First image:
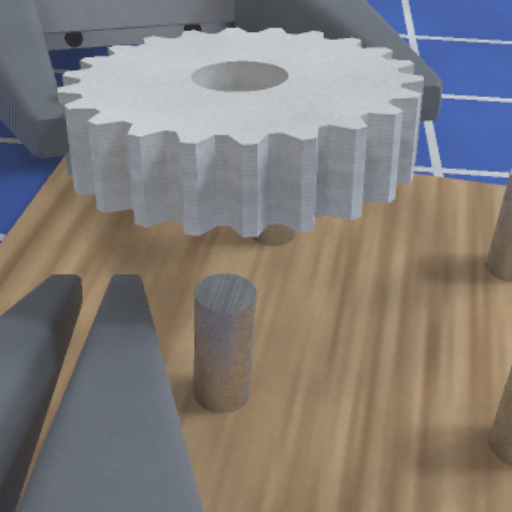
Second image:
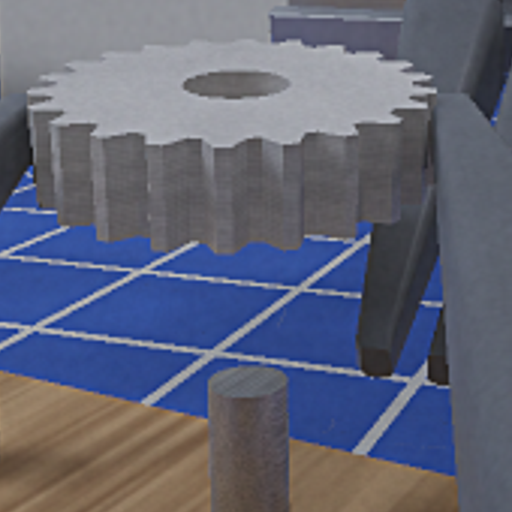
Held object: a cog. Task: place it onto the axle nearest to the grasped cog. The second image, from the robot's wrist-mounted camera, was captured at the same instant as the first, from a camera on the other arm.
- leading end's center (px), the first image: (240,156)
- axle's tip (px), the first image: (225,292)
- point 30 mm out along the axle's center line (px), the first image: (231,154)
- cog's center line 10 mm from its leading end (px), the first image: (239,98)
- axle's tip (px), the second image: (247,381)
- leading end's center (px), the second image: (238,174)
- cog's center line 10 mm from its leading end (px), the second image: (237,109)
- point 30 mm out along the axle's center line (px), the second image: (243,184)
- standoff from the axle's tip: 30.9 mm
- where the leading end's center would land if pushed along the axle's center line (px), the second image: (243,374)
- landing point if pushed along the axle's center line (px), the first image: (233,299)

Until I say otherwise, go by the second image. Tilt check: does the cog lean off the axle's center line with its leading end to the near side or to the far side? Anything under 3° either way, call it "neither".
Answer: far side

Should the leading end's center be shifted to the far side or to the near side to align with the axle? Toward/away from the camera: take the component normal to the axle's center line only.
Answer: near side
